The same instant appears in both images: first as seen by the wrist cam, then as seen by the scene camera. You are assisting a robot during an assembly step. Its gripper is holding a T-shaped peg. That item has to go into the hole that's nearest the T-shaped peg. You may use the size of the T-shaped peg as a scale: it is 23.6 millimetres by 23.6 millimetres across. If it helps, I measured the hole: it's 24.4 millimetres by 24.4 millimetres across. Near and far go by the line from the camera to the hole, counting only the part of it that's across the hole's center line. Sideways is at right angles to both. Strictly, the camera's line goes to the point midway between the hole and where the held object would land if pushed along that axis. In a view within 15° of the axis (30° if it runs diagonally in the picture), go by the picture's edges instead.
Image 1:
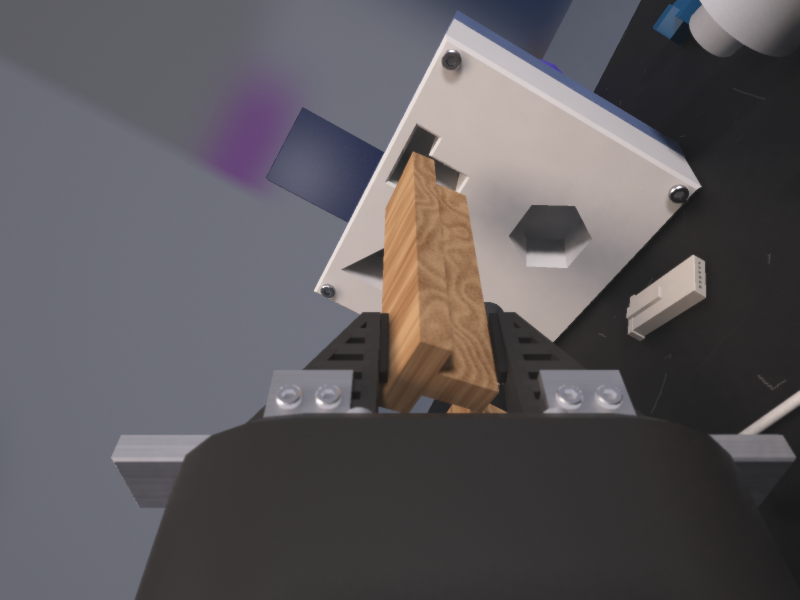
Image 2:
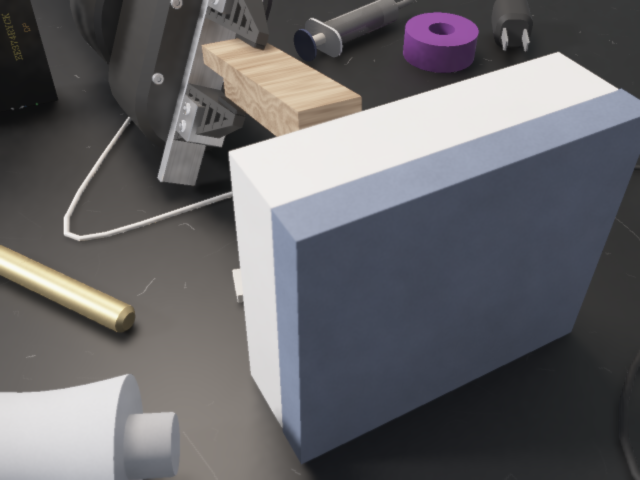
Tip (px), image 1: (430, 193)
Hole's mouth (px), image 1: (431, 171)
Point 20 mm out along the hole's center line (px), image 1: (423, 194)
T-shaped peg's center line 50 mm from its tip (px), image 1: (437, 283)
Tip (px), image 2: (331, 137)
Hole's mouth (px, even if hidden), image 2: (357, 159)
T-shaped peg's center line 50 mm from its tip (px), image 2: (268, 93)
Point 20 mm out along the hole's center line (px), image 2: (326, 127)
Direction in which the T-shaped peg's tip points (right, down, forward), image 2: [0.47, 0.45, -0.76]
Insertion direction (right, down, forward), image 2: [0.48, 0.60, -0.64]
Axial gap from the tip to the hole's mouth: 0.0166 m
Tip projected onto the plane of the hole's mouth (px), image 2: (356, 163)
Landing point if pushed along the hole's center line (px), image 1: (435, 173)
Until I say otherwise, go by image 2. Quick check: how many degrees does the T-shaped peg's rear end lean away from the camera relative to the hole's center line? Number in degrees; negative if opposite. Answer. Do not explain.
9
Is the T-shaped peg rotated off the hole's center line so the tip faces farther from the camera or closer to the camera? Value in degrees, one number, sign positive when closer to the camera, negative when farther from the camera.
9
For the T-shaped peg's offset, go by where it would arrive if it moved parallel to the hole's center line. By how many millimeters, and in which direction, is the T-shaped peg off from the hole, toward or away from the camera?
1.5 mm away from the camera
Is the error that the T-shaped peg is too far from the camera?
Yes
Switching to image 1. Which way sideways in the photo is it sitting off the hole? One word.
right
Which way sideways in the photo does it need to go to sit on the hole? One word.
left
